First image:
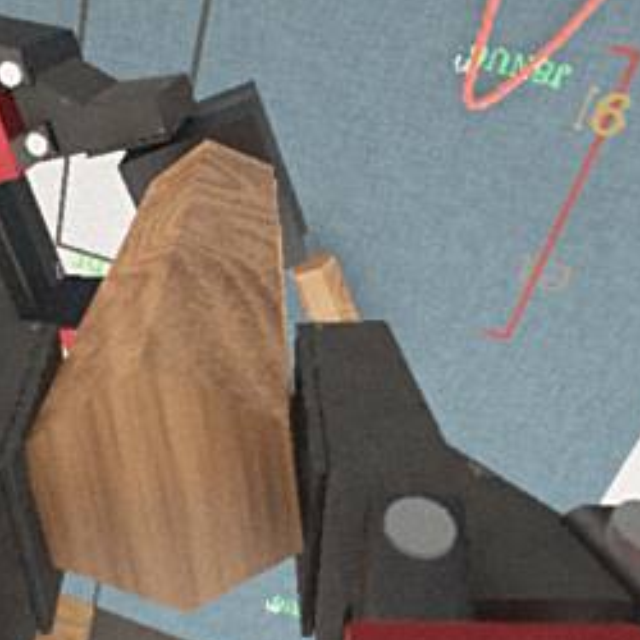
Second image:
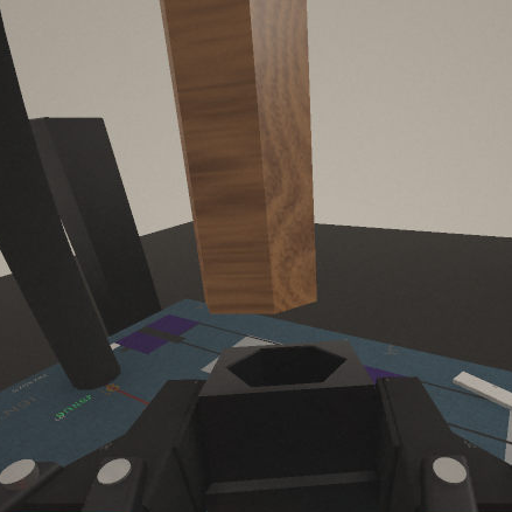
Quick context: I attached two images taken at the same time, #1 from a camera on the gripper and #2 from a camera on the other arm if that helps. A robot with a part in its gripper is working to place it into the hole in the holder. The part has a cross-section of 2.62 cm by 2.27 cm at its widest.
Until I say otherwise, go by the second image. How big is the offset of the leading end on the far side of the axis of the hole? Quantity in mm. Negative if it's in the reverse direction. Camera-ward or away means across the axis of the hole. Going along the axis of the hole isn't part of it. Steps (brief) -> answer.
The second image: leading end at x=259, y=301, hole at x=286, y=363
The first image: leading end at x=216, y=207, hole at x=214, y=215
Let g be the gap along the axis, d the offset away from the second image's camera, and s the offset to the right in the second image
s ≈ -5.0 mm
In the second image it looks 14.2 mm out along the axis: 0.94 g + 0.35 d + 0.01 s = 14.2
In the first image it looks 0.4 mm across the axis (right is positive): 0.87 d + 0.49 s = 0.4
Solving: g = 13.9 mm, d = 3.3 mm
Answer: 3.3
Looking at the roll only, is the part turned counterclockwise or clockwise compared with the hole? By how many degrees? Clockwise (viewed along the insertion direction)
Clockwise, 14°
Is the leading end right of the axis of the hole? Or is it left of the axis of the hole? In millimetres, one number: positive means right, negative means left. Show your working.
Leading end at x=259, y=301, hole at x=286, y=363
Gap along the axis ≈ 14.0 mm
Pushed straight in, it lands at x=264, y=360
Its miss has a component of 21.5 px left
Scale that way ≈ 4.28 px/mm
Offset = 21.5 / 4.28 = 5.0 mm
Answer: -5.0
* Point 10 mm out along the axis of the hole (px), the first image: x=212, y=230
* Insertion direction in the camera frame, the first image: [0.03, -0.36, 0.93]
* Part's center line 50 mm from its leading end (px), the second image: x=232, y=14
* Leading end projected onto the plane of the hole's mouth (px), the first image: x=218, y=187
